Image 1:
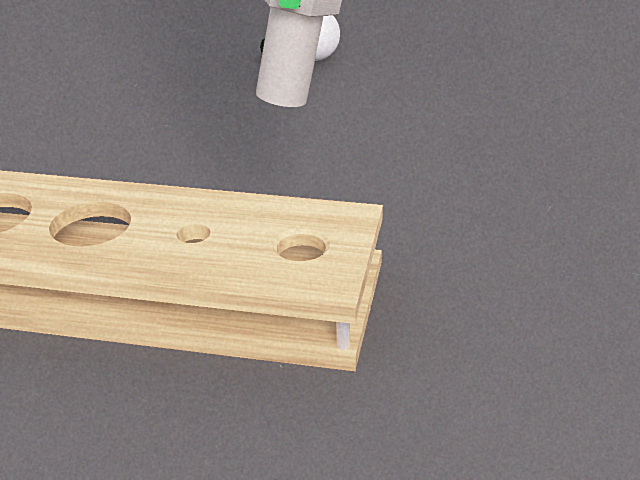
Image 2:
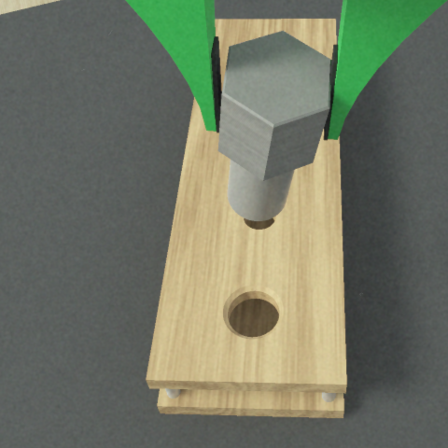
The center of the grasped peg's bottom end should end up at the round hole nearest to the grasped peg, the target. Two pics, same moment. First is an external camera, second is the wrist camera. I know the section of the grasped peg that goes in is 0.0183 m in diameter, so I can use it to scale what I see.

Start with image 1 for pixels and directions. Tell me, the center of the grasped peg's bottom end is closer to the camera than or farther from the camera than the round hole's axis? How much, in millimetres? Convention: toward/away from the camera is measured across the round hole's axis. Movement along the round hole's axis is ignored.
5.9 mm farther
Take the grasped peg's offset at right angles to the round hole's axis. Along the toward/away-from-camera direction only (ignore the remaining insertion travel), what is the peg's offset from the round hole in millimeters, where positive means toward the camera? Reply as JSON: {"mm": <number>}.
{"mm": -5.9}
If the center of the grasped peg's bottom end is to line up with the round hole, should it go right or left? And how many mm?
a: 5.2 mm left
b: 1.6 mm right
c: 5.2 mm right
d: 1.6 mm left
c
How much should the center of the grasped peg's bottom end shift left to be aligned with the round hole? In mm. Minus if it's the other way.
-5.2
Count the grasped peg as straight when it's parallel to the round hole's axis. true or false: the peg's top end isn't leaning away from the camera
false
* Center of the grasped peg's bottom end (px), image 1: (281, 97)
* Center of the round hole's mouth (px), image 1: (301, 244)
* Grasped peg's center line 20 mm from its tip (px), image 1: (291, 42)
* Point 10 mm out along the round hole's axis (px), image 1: (300, 222)
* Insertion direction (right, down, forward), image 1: [0.02, 0.82, 0.57]
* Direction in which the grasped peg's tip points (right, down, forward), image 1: [-0.20, 0.87, 0.46]
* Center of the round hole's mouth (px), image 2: (253, 311)
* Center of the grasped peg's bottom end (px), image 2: (257, 194)
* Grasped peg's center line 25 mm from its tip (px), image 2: (264, 151)
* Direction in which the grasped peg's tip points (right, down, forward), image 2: [-0.11, 0.49, 0.87]
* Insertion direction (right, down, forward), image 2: [0.04, 0.65, 0.76]
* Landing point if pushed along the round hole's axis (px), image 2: (266, 296)
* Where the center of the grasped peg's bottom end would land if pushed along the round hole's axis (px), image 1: (287, 236)
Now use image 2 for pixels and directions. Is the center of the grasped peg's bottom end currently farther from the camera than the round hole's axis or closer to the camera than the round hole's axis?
Farther
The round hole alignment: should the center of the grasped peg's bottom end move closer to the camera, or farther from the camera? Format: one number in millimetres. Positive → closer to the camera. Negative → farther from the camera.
5.7
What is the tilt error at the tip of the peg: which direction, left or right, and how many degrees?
Left, 7.0°
